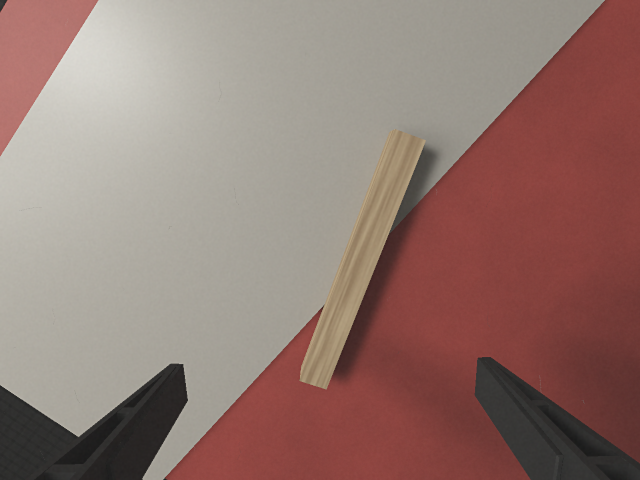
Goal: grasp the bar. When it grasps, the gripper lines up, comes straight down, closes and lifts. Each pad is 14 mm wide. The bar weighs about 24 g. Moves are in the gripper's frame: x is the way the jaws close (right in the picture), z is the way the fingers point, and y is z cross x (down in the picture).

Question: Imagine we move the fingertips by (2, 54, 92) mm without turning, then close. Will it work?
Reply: Yes

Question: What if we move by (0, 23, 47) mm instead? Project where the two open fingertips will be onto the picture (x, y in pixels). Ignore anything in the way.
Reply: (230, 363) and (428, 359)

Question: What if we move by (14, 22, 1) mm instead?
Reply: (234, 435) and (510, 430)
